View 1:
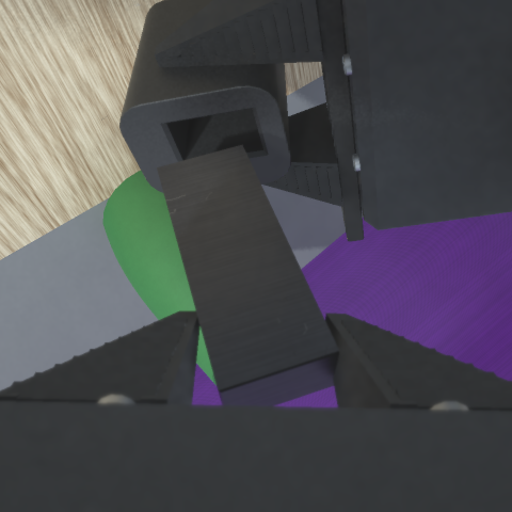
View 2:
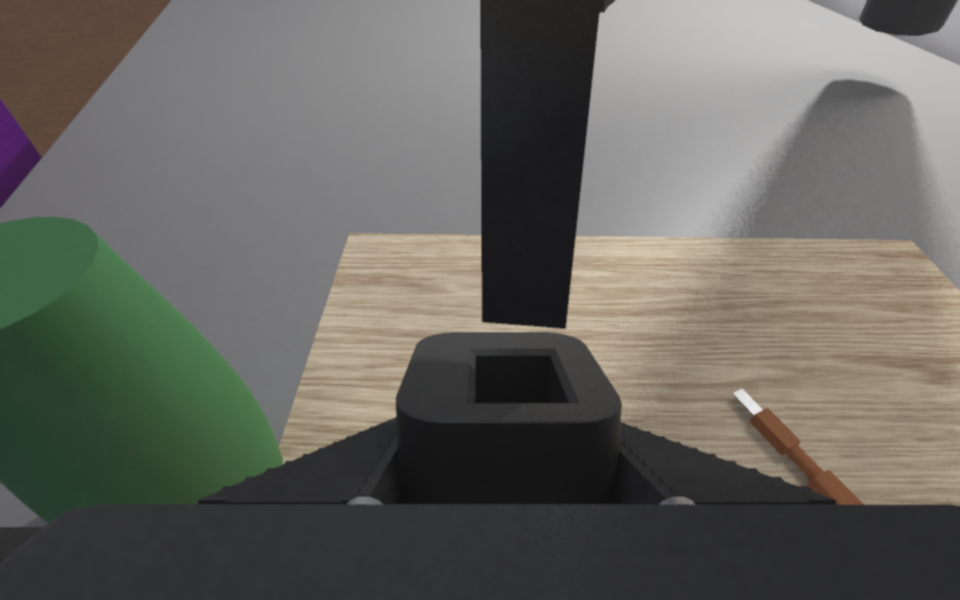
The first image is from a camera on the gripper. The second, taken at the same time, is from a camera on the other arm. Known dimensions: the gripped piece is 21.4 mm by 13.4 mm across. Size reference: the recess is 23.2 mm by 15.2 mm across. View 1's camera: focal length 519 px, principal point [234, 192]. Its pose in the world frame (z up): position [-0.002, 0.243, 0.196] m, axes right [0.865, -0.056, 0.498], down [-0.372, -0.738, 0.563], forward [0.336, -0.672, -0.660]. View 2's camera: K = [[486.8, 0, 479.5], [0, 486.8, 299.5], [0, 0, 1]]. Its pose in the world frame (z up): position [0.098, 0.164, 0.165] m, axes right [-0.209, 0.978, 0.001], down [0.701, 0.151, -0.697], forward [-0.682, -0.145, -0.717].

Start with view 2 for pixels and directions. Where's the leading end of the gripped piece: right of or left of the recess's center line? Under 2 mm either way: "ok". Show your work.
Leading end at [527, 293], recess at [517, 372]
Gap along the axis ≈ 14.1 mm
Pushed straight in, it lands at [525, 367]
Its miss has a component of 8.5 px right
Scale that way ≈ 5.52 px/mm
Offset = 8.5 / 5.52 = 1.5 mm
So: ok
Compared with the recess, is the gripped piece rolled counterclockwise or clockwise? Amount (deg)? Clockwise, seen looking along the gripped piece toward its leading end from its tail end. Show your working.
Across its leading end, its midline runs from [489, 290] to [565, 295]
Matched to the recess, that would run from [489, 293] to [565, 292]
So it's rolled about 8° clockwise
So: clockwise, 8 degrees
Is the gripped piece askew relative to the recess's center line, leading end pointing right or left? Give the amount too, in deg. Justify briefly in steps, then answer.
Leading end at [527, 293]
30 mm back along its center line: [536, 115]
If it were straight, that would be at [531, 113]
The difference has a component of 4.4 px right
At about 6.54 px/mm, that's 4.4 / 6.54 = 0.7 mm
Its tail end leans asin(0.7 / 30) = 1° that way, so its leading end points left
So: left, 1 degree
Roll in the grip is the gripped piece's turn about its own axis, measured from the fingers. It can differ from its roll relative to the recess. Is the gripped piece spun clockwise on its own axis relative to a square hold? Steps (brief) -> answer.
Across its leading end, its midline runs from [489, 290] to [565, 295]
Square in the fingers, that would run from [490, 288] to [565, 297]
So it's rolled about 6° counterclockwise
So: no
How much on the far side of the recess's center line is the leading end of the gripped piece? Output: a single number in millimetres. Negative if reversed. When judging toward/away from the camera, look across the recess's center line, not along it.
2.2
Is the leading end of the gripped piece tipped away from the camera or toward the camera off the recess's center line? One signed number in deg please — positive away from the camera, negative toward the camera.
18
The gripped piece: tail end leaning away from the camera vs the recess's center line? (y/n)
no
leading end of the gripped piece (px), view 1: [203, 174]
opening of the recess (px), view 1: [216, 139]
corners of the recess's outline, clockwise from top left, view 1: [165, 126], [252, 111], [263, 153], [183, 165]
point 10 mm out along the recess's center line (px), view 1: [214, 166]
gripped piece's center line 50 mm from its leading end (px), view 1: [268, 352]
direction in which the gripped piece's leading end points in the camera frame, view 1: [-0.28, -0.68, 0.68]
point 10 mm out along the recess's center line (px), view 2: [518, 318]
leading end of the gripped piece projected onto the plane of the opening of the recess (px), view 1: [206, 136]
